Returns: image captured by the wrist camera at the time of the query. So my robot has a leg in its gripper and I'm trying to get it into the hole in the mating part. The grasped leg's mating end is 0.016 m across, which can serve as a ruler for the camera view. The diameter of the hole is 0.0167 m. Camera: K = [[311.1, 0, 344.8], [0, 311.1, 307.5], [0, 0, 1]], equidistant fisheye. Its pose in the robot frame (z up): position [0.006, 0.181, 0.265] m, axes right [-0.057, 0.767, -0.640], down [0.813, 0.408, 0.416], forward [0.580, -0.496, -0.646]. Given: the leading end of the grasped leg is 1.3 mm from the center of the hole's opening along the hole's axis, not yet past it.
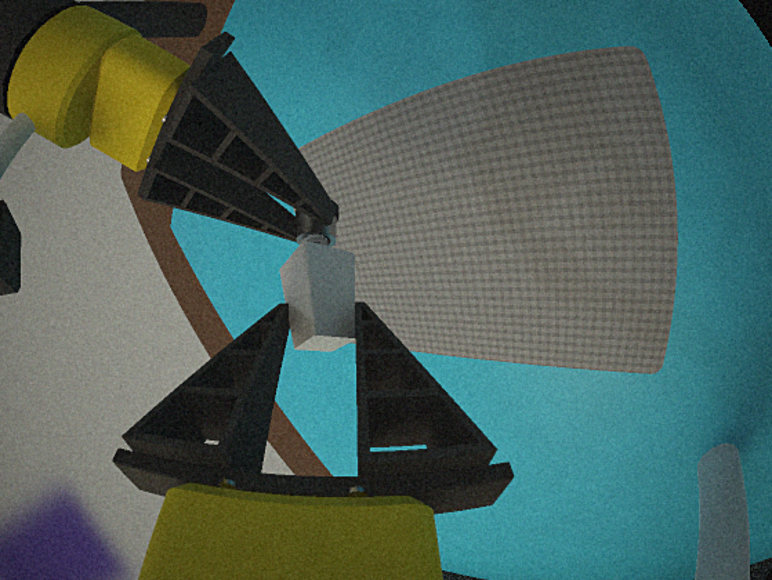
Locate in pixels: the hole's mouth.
(316, 241)
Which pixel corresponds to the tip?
(314, 241)
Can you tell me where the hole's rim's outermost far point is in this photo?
(316, 247)
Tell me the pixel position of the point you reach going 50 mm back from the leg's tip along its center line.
(322, 323)
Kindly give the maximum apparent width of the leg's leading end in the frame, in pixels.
25 px
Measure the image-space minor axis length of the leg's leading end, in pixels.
14 px
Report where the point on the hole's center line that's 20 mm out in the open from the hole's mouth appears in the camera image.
(315, 272)
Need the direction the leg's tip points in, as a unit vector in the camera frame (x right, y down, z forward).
[-0.12, -0.92, 0.38]
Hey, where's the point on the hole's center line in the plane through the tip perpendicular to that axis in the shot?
(316, 243)
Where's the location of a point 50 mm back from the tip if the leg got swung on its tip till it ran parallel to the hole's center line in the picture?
(312, 327)
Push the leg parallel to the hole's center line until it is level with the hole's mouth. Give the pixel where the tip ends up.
(314, 239)
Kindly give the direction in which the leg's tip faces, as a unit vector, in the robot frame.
[-0.52, -0.66, -0.55]
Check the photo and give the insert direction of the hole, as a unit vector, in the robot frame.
[-0.62, -0.54, -0.57]
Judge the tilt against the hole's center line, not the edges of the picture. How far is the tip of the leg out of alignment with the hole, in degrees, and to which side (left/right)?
6 degrees, left
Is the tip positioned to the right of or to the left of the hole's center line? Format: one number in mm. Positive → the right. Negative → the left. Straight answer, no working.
-1.1
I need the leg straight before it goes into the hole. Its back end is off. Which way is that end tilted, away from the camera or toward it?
Toward the camera.
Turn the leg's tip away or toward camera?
toward
